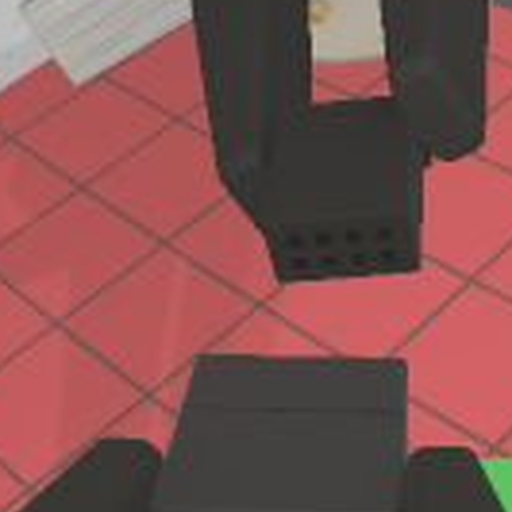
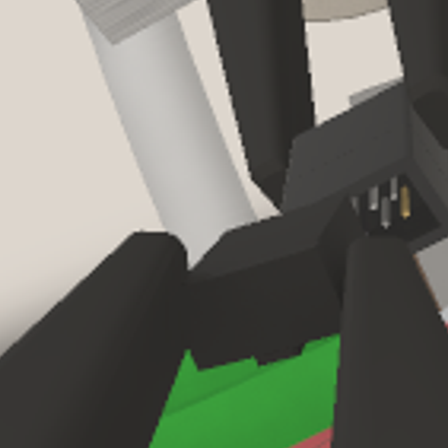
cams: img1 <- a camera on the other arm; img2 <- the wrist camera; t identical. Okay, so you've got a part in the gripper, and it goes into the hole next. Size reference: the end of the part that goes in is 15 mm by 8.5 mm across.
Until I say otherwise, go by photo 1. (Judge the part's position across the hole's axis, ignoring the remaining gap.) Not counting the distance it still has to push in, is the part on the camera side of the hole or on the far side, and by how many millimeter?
On the camera side, 10 mm.

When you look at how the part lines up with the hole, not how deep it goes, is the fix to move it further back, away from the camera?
Yes

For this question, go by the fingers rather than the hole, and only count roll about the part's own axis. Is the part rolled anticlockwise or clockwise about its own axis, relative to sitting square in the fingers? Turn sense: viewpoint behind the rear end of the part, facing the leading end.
anticlockwise

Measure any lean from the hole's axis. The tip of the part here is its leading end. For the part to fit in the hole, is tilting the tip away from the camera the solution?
No

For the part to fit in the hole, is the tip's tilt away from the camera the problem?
Yes

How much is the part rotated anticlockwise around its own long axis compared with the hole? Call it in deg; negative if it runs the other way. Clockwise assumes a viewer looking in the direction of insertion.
-8.0

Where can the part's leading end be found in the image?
[340, 249]

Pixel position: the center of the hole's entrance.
[303, 415]

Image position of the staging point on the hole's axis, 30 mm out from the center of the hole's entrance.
[326, 271]

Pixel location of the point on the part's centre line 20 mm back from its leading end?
[353, 132]

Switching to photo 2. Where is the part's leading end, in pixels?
[300, 245]

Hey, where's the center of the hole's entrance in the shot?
[369, 226]

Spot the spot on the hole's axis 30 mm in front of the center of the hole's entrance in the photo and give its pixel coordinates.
[366, 371]

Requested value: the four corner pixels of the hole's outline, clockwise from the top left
[297, 226], [404, 172], [441, 226], [335, 278]

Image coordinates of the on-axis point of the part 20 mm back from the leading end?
[255, 311]

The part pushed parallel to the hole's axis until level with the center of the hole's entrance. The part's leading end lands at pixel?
[309, 178]

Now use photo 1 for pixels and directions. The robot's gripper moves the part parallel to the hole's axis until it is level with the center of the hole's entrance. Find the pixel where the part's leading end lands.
[329, 326]

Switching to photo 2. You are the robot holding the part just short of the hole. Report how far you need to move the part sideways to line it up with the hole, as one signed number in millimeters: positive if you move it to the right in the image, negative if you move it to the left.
+8 mm

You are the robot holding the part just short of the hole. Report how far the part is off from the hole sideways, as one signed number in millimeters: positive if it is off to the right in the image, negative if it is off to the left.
-8 mm
